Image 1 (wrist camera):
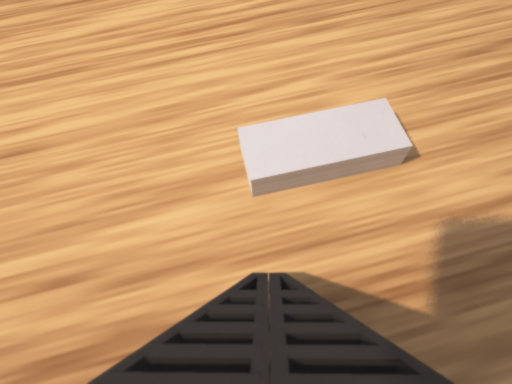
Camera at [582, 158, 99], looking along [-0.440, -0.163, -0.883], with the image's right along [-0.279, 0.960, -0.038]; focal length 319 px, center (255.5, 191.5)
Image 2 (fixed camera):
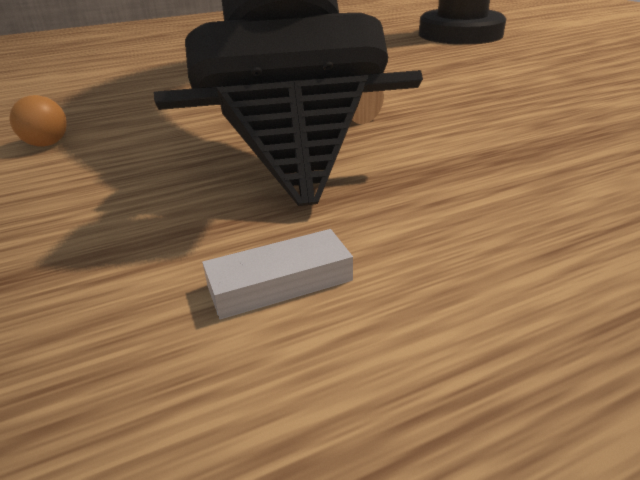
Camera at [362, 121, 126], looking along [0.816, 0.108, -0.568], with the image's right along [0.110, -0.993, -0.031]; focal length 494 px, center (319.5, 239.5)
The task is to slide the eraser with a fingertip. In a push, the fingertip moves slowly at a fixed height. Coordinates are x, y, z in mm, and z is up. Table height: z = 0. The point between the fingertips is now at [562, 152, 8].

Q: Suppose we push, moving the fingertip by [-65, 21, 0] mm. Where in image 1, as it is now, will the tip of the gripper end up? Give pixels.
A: [370, 119]

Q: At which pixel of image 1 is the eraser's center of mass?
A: [320, 146]

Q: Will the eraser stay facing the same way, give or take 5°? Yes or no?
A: No

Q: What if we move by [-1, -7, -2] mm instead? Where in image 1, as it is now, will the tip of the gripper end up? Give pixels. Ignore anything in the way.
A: [247, 269]
